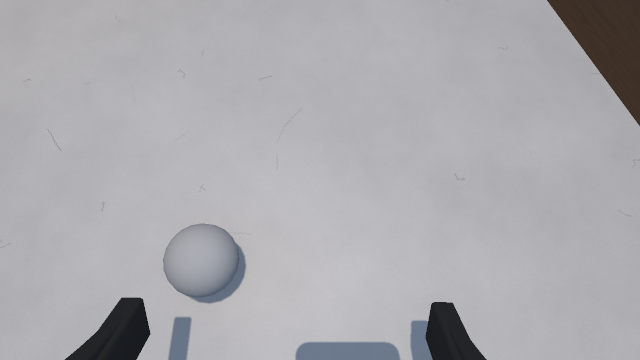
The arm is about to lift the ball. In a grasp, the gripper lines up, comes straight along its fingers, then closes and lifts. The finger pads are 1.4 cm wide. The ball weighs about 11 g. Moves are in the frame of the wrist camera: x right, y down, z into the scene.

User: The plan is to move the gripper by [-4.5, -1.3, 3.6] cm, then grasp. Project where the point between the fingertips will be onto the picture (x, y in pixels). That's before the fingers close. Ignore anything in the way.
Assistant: [196, 260]

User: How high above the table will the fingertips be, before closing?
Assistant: 1.9 cm

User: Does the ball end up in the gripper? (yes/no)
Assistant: yes
